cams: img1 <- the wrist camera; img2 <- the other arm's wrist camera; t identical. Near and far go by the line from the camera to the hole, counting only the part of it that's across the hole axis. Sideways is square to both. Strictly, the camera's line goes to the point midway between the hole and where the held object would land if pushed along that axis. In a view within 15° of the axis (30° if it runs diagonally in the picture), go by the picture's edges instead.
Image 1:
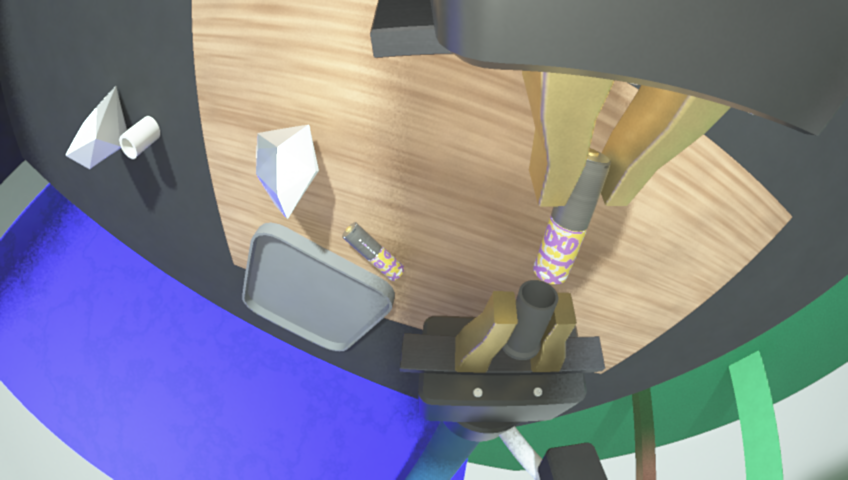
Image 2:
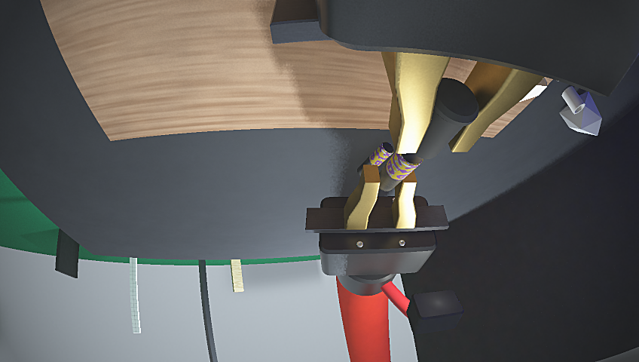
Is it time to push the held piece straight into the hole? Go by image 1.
No. Tilt the held piece's tail end 2° left and 3° to the near side, pivoting on its tip. Move the held piece 1 mm left and 1 mm to the near side. Then guide it straight in.
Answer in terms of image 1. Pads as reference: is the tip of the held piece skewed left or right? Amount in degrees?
6° left
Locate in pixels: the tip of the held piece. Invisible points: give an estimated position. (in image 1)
(550, 272)
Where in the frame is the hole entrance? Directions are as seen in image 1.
(538, 294)
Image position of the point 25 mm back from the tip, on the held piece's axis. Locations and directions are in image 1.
(570, 219)
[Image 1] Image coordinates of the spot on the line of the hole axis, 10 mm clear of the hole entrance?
(544, 277)
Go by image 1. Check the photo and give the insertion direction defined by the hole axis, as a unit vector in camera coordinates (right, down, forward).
[0.00, 0.78, 0.63]
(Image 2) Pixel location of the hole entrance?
(423, 142)
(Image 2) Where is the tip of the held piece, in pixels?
(412, 152)
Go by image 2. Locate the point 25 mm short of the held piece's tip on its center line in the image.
(397, 169)
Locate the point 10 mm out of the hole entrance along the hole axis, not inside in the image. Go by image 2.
(417, 151)
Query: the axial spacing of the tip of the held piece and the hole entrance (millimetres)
12
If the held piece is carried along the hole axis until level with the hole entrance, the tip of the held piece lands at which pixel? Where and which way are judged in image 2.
(420, 141)
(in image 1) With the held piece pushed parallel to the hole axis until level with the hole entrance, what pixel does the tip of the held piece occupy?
(542, 293)
